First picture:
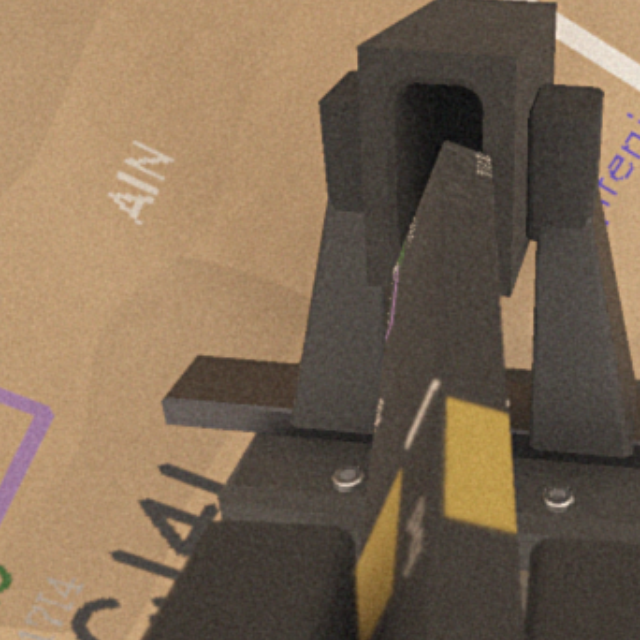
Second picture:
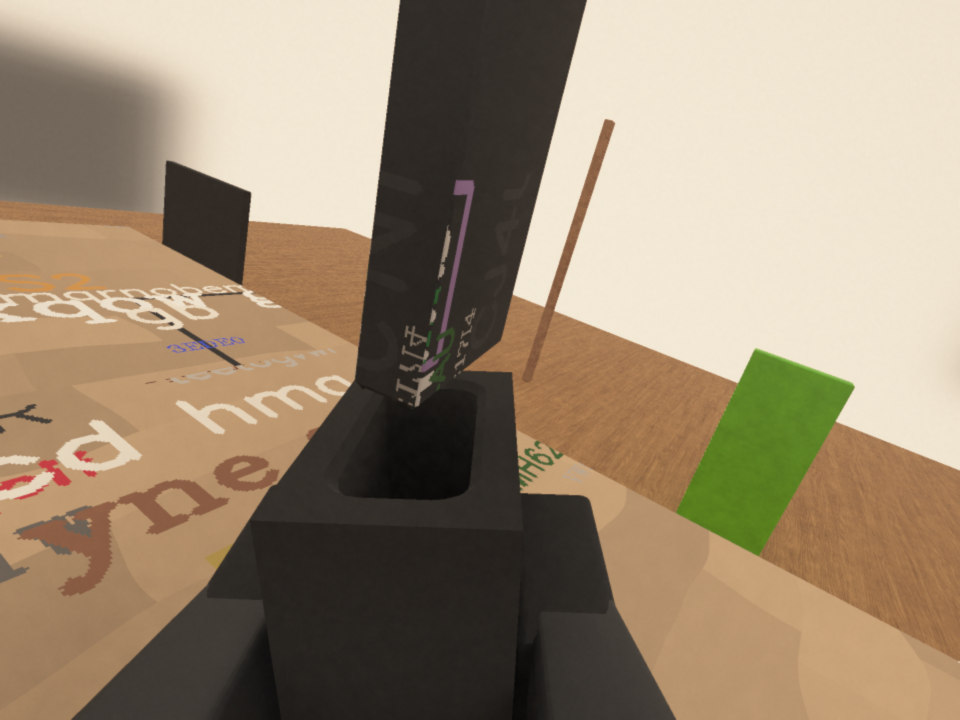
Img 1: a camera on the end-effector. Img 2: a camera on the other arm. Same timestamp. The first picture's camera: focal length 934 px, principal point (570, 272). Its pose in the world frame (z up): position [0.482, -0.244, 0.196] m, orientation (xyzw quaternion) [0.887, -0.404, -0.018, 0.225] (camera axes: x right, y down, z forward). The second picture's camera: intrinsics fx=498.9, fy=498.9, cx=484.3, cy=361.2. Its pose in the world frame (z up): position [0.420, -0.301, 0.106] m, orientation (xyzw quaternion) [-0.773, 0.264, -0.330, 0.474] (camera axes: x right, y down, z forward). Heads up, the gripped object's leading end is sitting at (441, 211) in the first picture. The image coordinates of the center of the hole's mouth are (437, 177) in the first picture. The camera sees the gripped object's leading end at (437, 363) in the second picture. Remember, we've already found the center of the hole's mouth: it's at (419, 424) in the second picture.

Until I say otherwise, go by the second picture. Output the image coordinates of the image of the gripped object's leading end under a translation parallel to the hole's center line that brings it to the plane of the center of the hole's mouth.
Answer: (437, 433)
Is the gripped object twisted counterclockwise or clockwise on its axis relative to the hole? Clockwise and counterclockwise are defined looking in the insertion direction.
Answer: clockwise
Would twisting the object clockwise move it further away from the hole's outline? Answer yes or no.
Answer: Yes
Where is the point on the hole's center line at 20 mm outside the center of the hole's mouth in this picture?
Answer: (415, 221)
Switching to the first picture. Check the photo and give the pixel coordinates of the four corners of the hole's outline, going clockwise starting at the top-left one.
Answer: (391, 82), (482, 88), (480, 266), (396, 259)
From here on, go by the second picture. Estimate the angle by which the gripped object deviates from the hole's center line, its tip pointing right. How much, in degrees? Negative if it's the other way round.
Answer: -10.2
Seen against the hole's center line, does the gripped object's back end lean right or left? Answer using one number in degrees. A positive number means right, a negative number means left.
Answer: 10.2
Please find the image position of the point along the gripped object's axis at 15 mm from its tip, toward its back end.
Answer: (469, 201)
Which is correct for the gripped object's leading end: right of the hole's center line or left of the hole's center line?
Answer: right
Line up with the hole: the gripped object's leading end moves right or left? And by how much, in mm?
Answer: 1.8 mm left
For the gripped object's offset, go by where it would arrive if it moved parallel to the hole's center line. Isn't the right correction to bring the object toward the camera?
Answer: No
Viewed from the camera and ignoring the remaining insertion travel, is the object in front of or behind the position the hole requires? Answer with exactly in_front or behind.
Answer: in_front
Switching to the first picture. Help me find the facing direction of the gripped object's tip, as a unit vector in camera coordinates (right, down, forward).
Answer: [-0.10, -0.50, 0.86]
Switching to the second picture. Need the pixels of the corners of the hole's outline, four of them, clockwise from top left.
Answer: (388, 379), (479, 382), (468, 494), (326, 489)
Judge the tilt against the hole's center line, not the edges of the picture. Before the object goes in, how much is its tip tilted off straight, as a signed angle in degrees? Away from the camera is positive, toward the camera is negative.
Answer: +7.3°
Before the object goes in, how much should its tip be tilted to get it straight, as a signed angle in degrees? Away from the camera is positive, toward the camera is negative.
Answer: -7.3°
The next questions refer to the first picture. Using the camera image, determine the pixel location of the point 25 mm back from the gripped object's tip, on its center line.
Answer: (437, 323)
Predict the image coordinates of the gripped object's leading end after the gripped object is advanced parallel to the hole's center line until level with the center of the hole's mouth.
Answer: (453, 192)
